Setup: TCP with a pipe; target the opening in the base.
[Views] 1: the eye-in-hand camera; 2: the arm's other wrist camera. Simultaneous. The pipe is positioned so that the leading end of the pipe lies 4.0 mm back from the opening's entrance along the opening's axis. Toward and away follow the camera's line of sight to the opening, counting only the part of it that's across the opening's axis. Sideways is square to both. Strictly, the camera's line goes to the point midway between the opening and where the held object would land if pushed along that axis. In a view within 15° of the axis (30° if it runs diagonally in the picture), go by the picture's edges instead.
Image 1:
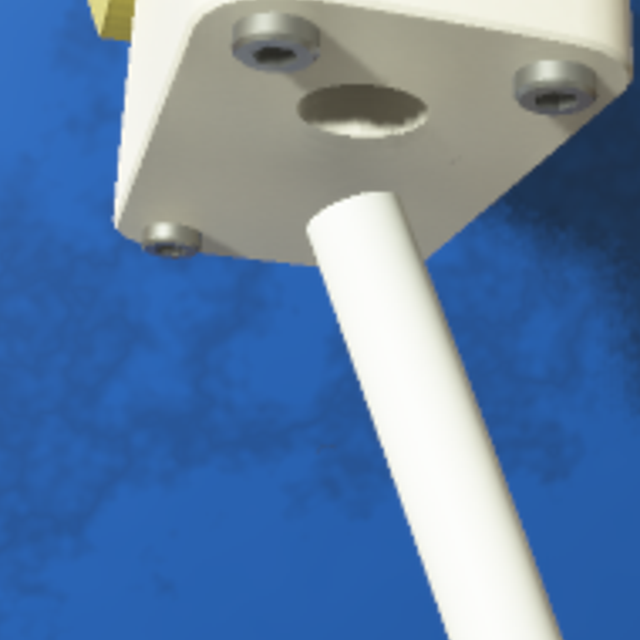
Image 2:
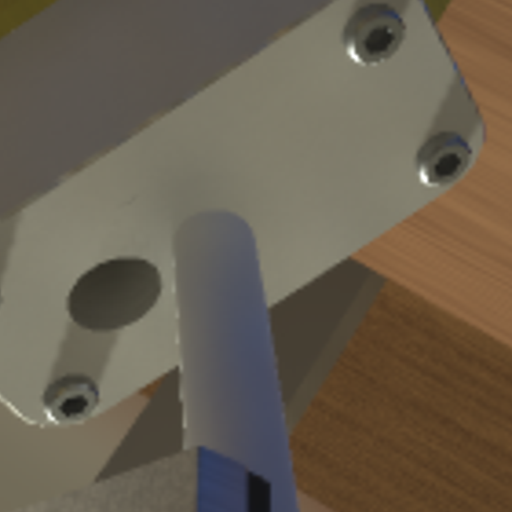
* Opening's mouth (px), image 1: (362, 111)
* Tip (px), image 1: (354, 215)
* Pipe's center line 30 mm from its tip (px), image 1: (487, 587)
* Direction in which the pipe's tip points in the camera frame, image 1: [-0.31, -0.90, 0.30]
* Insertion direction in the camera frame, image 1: [0.05, -0.97, 0.26]
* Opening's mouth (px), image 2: (115, 294)
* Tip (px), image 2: (213, 246)
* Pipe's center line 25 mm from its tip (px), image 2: (232, 411)
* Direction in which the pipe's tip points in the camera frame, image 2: [0.10, -0.40, 0.91]
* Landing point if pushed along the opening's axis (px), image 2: (198, 218)
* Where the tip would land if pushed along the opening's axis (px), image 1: (356, 166)

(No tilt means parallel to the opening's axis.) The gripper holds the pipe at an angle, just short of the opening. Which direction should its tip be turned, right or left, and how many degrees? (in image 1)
Right, 21 degrees

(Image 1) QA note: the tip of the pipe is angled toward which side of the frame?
Left

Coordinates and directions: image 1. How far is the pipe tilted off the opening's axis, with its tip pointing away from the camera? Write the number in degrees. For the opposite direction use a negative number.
3

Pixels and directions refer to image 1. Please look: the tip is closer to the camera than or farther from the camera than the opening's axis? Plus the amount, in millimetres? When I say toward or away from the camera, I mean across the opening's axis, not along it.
Farther, 10.9 mm

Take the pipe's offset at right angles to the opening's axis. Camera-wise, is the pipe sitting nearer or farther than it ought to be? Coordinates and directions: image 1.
farther

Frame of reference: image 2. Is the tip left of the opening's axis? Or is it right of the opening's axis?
Right

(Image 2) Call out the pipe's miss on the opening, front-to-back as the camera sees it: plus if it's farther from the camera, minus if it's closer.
-4.3 mm
